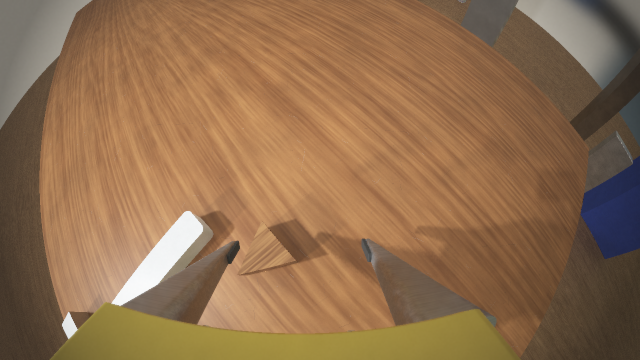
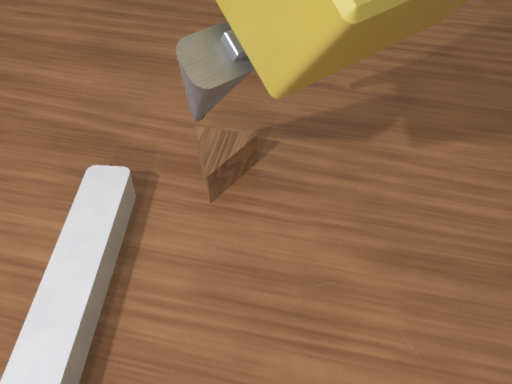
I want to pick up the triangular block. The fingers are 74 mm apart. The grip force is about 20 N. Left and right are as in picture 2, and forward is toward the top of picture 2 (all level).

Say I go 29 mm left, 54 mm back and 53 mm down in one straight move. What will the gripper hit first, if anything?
The table
